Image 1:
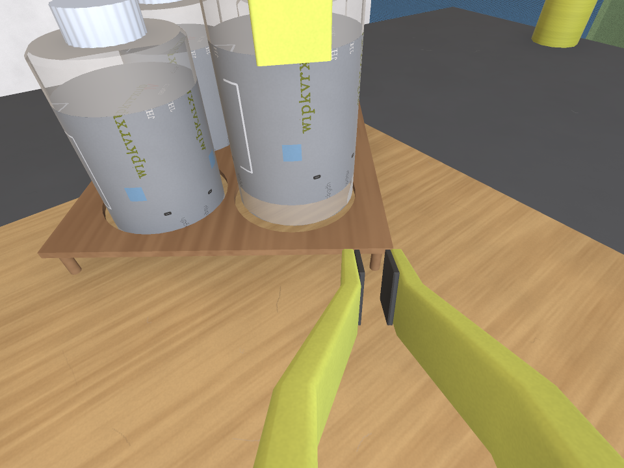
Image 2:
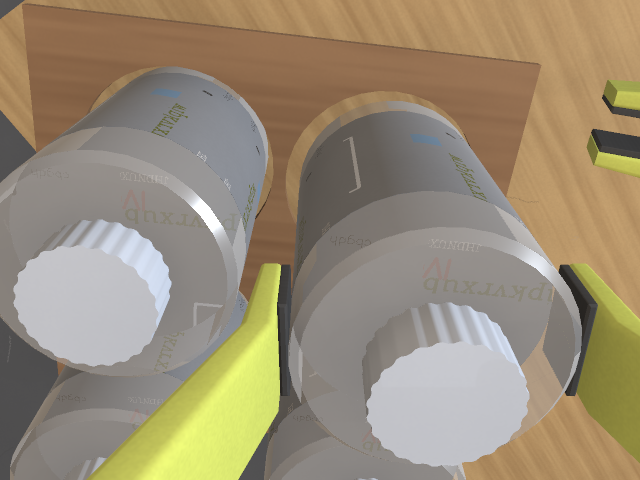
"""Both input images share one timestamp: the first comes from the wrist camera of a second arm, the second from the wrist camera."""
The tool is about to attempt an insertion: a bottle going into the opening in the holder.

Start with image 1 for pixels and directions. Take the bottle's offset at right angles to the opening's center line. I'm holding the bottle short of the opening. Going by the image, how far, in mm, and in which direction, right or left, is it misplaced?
0.9 mm, right
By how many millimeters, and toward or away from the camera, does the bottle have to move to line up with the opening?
1.8 mm away from the camera.
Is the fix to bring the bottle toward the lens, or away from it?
Away from the lens, 1.8 mm.
